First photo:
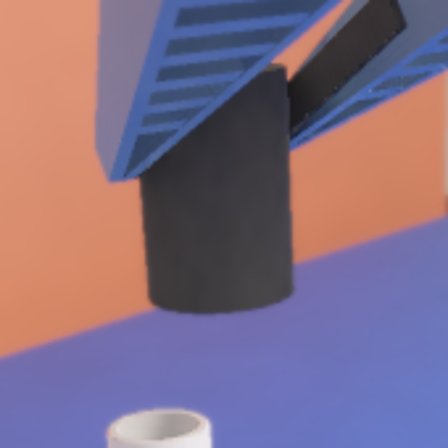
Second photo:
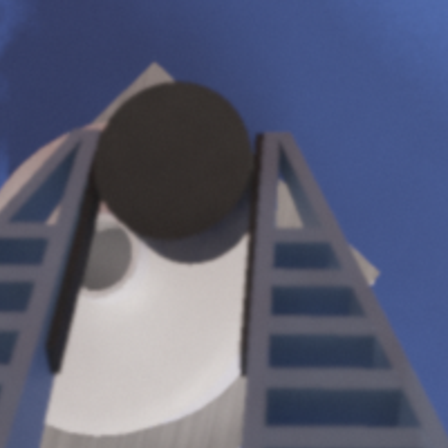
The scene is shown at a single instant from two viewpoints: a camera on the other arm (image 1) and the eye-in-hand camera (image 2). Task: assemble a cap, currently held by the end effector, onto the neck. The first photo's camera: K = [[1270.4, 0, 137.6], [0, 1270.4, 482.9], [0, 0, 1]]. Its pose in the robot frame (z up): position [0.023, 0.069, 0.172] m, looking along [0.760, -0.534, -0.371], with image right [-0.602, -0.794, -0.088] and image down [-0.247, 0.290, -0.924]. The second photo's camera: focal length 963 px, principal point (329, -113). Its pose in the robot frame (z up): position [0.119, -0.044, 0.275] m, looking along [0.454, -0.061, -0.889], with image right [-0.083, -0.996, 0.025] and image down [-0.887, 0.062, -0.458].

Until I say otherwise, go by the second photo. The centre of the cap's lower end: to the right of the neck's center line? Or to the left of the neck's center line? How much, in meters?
Right, 0.0150 m
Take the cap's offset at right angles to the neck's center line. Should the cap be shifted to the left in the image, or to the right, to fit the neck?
It should be shifted to the left.
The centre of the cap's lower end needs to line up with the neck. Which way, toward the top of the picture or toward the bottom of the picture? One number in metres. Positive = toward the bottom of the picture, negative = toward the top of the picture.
0.0066
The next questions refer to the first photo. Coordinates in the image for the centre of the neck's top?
(157, 425)
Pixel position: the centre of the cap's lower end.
(221, 296)
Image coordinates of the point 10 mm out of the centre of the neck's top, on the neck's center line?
(150, 344)
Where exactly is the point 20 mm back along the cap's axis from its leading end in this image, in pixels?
(211, 131)
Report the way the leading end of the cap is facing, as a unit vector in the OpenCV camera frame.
[0.08, 0.92, 0.37]
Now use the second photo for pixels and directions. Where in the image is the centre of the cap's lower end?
(194, 196)
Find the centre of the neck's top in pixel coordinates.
(98, 255)
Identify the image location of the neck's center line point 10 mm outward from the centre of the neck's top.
(85, 246)
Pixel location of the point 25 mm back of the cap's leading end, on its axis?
(175, 161)
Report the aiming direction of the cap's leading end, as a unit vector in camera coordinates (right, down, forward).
[-0.03, 0.45, 0.89]
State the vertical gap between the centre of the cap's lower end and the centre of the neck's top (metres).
0.0117 m
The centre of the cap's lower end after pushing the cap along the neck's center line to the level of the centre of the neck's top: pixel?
(202, 209)
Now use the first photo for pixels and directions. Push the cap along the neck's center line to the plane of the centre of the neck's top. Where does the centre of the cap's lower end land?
(227, 384)
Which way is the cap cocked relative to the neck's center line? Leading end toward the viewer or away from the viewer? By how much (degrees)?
Away, 0.1°
